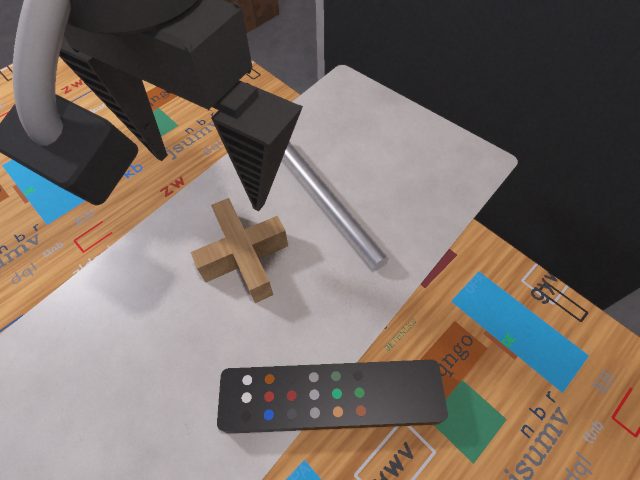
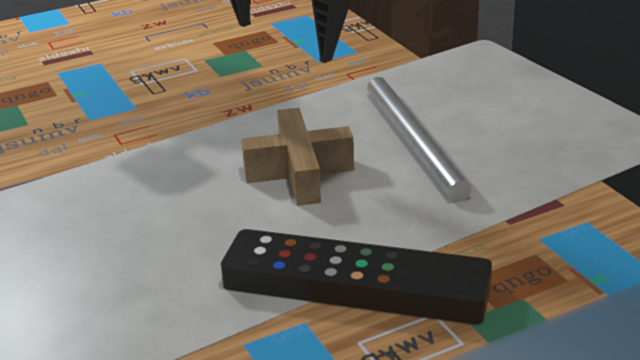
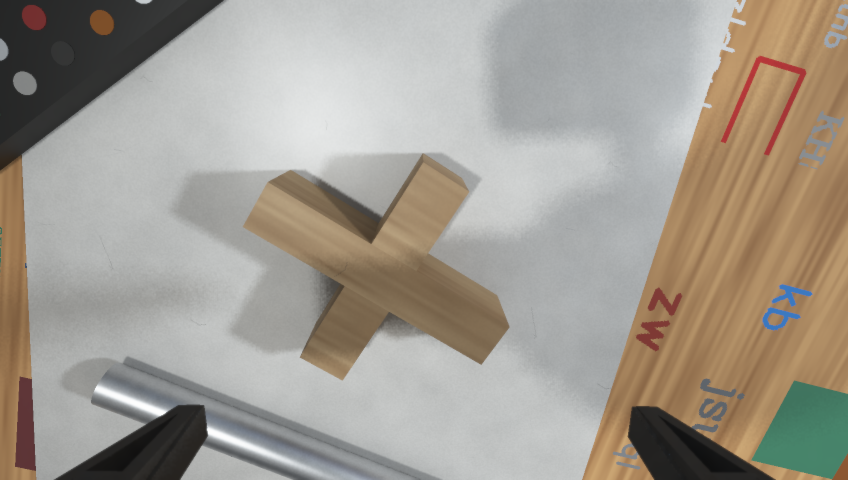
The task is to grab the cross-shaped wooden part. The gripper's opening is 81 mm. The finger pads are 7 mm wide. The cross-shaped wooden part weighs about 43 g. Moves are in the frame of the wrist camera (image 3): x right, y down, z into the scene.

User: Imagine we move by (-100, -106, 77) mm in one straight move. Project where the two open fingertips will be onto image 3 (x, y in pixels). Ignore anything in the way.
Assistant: (17, 33) and (250, 35)

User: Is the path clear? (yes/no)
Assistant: no
